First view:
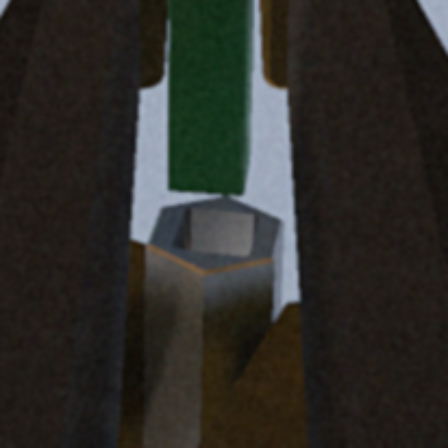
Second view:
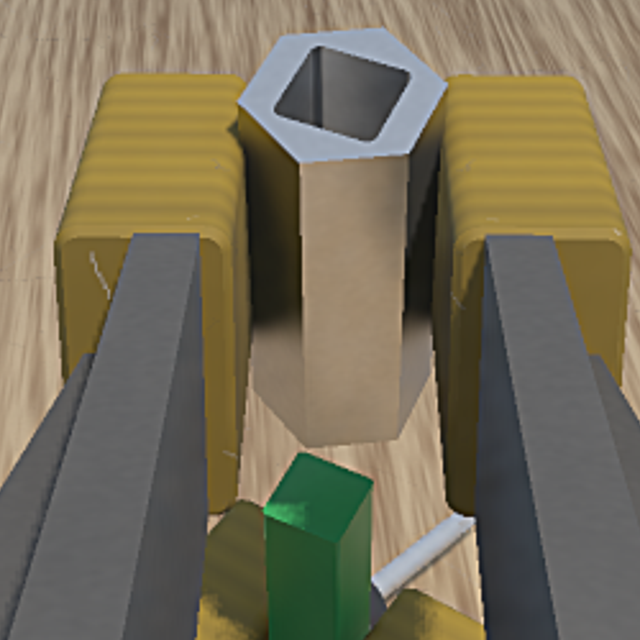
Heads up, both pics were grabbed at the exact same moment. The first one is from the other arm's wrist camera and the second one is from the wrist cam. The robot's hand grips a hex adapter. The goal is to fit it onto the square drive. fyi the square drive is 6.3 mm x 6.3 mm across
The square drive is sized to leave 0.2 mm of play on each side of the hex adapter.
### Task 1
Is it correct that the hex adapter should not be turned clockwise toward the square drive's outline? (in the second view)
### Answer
No
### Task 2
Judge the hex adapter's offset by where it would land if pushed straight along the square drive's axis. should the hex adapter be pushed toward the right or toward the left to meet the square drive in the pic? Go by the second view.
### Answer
toward the left
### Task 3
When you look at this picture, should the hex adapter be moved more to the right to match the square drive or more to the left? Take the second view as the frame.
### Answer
left
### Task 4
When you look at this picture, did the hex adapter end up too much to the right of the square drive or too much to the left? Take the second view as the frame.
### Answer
right
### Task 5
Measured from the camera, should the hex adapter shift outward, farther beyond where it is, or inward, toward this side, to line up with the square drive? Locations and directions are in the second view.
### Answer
Inward
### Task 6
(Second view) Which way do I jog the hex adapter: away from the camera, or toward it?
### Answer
toward
